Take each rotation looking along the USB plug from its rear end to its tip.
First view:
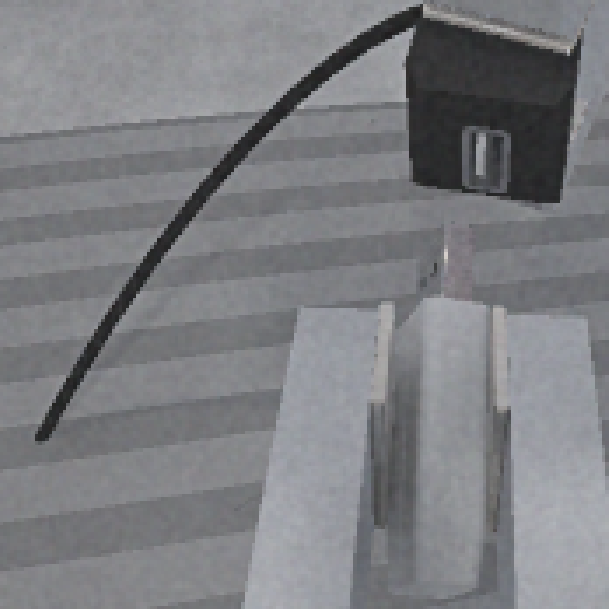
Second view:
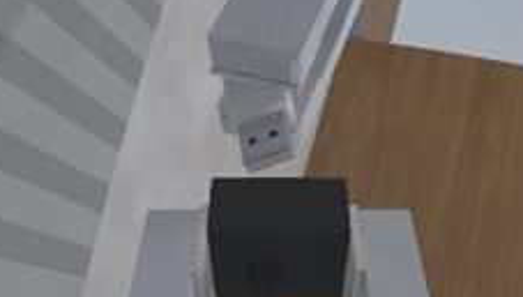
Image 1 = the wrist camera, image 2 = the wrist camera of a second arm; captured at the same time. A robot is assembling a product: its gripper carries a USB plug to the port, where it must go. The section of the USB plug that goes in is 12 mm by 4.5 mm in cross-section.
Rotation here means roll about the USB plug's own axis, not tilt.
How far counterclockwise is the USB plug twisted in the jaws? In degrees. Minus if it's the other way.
-19

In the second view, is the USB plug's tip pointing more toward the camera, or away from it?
Toward

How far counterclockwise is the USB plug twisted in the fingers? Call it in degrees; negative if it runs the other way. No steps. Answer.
-19

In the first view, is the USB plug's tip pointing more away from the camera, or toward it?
Away
